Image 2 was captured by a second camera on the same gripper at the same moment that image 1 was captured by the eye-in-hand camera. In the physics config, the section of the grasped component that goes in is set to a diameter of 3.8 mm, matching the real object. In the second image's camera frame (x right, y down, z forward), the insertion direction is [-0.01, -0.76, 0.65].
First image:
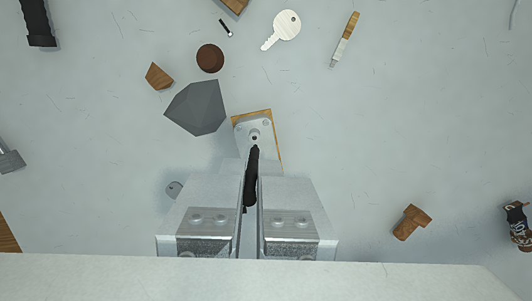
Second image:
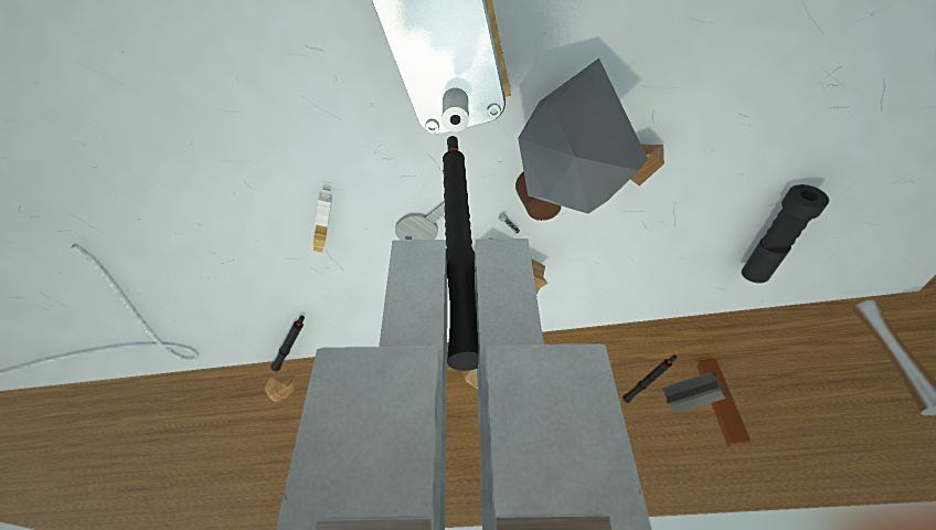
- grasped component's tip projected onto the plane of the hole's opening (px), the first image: (255, 140)
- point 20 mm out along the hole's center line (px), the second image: (455, 150)
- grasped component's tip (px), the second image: (452, 140)
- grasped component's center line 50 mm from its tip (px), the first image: (252, 170)
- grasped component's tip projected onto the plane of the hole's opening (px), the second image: (452, 114)
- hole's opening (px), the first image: (254, 137)
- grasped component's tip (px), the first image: (255, 146)
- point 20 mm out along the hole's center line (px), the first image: (254, 144)
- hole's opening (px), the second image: (455, 119)
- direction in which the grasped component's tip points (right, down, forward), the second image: [-0.05, -0.76, 0.65]
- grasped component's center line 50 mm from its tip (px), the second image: (458, 242)
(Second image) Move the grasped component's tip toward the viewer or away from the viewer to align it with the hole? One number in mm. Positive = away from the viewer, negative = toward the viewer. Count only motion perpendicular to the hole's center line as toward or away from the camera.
2.3
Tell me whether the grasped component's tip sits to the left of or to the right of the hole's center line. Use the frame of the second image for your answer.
left
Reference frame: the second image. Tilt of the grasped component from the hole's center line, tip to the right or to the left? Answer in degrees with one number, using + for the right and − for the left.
-2.2
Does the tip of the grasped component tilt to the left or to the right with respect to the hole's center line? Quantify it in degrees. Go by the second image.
left, 2.2°
